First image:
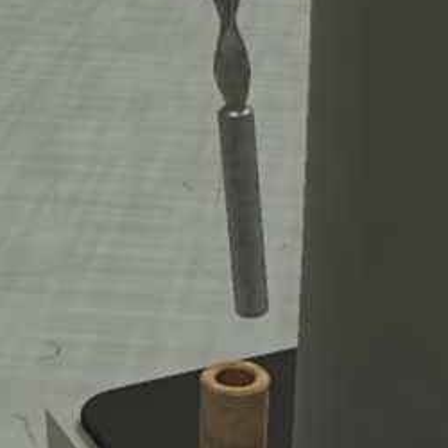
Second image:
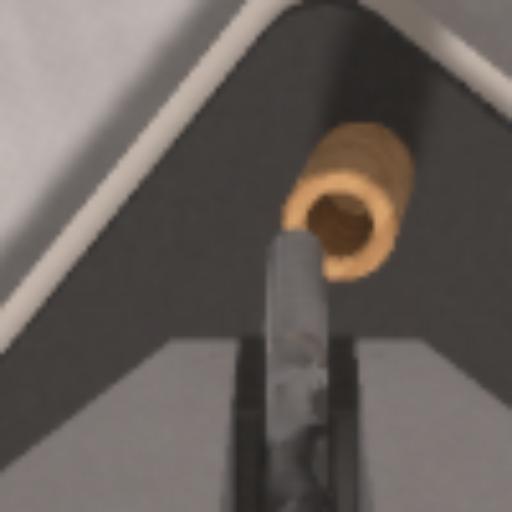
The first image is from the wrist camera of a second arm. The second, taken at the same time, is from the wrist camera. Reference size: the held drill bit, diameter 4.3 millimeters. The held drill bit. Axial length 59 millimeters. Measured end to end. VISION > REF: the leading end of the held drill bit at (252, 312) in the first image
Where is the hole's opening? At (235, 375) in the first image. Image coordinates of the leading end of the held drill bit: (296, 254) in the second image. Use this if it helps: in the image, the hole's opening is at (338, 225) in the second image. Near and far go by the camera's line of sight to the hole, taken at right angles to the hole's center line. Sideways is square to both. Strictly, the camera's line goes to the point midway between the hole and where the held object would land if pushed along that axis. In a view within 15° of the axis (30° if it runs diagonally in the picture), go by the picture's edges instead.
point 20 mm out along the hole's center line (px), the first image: (239, 236)
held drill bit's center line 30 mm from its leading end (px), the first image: (232, 78)
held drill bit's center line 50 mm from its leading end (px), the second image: (296, 492)
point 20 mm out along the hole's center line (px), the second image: (308, 293)
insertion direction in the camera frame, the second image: [0.12, -0.16, 0.98]
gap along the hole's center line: 9.9 mm
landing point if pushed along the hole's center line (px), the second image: (311, 222)
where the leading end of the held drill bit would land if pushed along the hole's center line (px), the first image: (249, 379)
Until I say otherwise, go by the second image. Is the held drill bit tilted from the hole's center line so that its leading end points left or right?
left
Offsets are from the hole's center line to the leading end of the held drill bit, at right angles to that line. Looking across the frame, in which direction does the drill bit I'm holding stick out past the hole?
To the left.
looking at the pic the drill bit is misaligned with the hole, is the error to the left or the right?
to the left
